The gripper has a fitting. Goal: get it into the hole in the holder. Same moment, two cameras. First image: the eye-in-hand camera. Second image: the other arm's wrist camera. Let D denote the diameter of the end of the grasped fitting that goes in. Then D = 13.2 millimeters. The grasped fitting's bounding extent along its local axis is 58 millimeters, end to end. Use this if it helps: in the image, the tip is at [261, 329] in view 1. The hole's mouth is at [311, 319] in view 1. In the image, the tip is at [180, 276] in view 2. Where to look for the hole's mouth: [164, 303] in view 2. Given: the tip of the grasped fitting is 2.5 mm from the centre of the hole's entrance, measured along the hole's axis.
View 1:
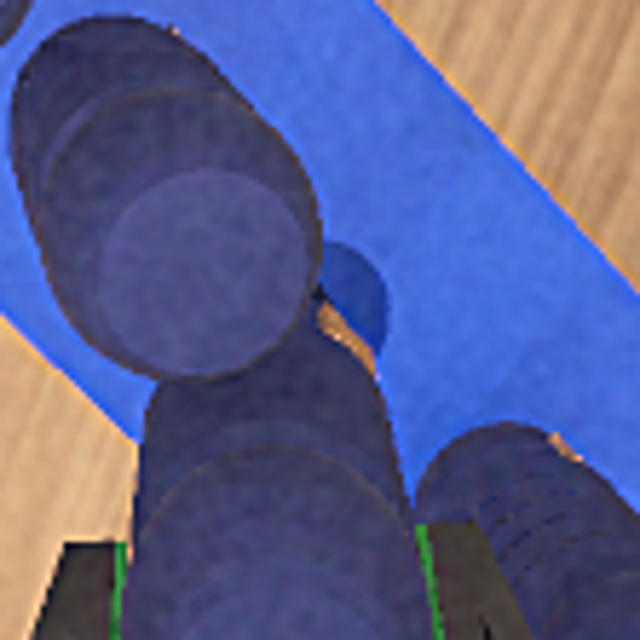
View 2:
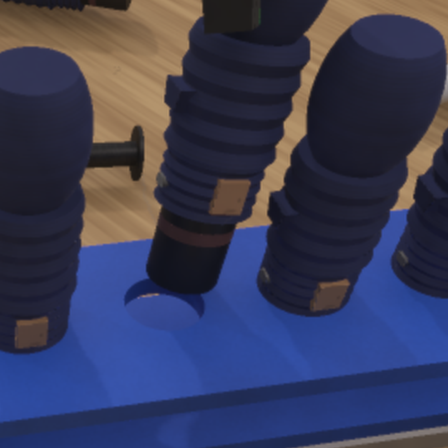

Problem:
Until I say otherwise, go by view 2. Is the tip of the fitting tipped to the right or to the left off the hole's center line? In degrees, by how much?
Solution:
Left, 3°

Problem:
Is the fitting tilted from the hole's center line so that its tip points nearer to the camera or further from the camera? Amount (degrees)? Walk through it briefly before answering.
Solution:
If it were straight, the fitting would be seen about 53° from end-on
It's seen about 64° from end-on
Its rear end leans 64 - 53 = 11° further from the camera, so its tip points nearer to the camera
=> Nearer, 11°

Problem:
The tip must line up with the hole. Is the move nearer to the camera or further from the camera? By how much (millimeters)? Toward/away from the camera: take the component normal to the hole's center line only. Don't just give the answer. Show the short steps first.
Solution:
View 2: tip at [180, 276], hole at [164, 303]
View 1: tip at [261, 329], hole at [311, 319]
Let g be the gap along the axis, d the offset away from view 2's camera, and s the offset to the right in view 2
s ≈ 1.8 mm
In view 2 it looks 5.0 mm out along the axis: 0.78 g + 0.63 d = 5.0
In view 1 it looks -4.1 mm across the axis (right is positive): -0.95 d + 0.3 s = -4.1
Solving: g = 2.5 mm, d = 4.9 mm
=> Nearer, 4.9 mm
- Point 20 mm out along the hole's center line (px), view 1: [374, 406]
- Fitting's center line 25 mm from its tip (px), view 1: [267, 450]
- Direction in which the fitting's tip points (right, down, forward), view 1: [-0.02, -0.13, 0.99]
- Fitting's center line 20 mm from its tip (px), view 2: [213, 165]
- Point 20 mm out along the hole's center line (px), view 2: [185, 204]
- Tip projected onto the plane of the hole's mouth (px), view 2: [177, 288]
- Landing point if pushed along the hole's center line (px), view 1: [255, 319]
